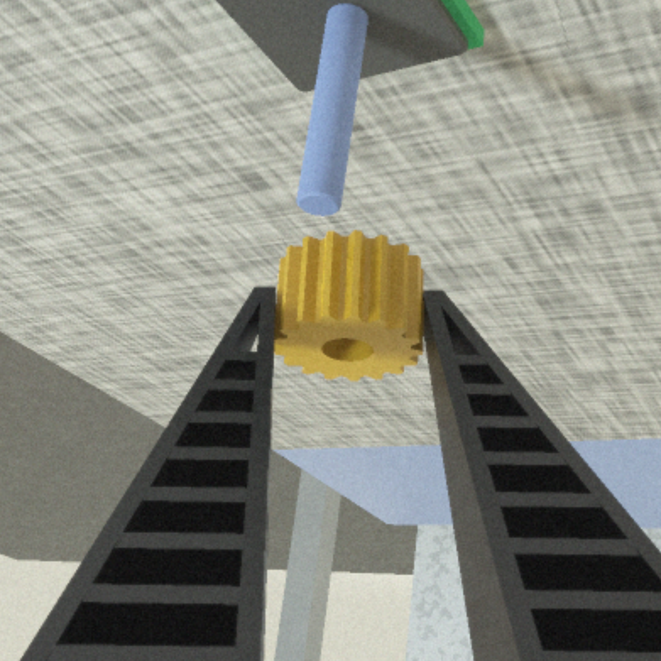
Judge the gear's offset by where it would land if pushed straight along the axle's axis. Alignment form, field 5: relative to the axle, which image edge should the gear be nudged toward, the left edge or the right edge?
Left edge

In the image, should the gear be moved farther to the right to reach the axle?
No

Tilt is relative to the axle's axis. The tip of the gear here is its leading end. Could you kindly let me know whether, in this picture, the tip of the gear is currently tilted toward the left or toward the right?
The tip is tilted toward the left.

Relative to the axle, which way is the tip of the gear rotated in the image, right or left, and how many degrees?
Left, 4 degrees

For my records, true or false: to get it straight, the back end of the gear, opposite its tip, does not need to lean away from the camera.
False

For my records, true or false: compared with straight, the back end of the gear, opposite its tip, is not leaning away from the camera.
True

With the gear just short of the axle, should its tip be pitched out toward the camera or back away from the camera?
Out toward the camera

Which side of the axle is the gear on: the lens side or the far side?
the lens side
